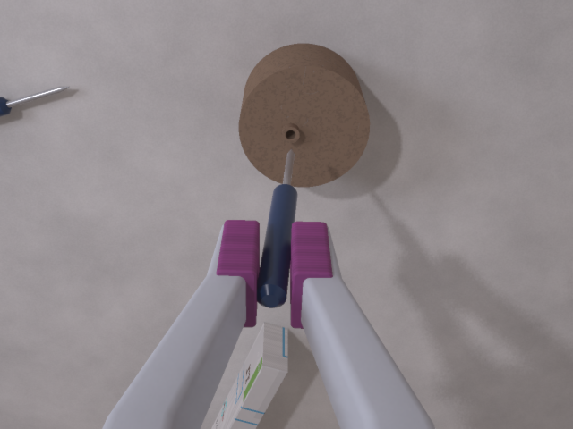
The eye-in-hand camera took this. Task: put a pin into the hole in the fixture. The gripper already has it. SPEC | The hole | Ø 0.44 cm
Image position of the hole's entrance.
(290, 135)
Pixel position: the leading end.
(291, 149)
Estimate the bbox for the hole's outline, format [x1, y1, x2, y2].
[285, 130, 295, 139]
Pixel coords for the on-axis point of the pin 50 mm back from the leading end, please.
(281, 218)
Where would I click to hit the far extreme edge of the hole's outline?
(290, 139)
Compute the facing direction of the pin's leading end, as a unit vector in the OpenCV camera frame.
[0.07, -0.55, 0.83]
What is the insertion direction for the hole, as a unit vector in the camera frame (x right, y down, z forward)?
[0.00, -0.54, 0.84]
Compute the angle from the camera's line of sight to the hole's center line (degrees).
25 degrees
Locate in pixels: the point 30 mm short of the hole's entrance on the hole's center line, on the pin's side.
(291, 167)
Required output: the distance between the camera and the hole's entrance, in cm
25.3 cm
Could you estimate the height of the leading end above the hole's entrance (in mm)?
20.9 mm
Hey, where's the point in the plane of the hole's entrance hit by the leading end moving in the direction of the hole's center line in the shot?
(291, 128)
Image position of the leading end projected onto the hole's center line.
(291, 156)
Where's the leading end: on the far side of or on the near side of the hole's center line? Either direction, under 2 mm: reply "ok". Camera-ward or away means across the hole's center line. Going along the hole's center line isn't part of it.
Near side
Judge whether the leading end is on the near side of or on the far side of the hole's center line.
Near side
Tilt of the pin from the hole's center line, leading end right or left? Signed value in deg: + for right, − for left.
4
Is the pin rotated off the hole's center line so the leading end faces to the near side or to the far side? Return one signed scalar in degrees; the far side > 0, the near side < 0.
-1
